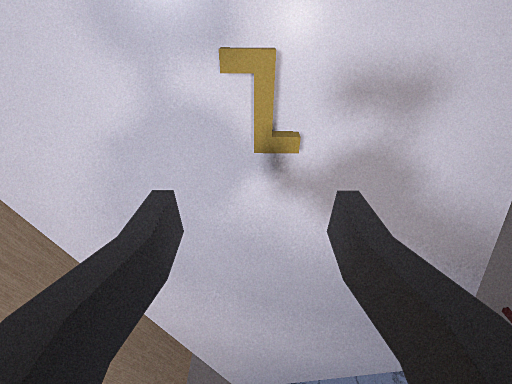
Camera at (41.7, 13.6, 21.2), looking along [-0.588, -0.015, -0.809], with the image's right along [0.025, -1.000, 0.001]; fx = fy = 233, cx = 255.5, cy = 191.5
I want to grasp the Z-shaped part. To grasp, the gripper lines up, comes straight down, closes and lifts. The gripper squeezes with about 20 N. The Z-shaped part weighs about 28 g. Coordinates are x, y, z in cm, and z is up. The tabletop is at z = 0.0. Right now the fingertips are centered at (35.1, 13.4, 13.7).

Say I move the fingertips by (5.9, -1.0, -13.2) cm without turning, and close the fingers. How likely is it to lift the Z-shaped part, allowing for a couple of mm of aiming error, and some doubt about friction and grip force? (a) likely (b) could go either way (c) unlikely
c

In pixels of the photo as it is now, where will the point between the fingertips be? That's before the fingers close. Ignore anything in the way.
(271, 34)
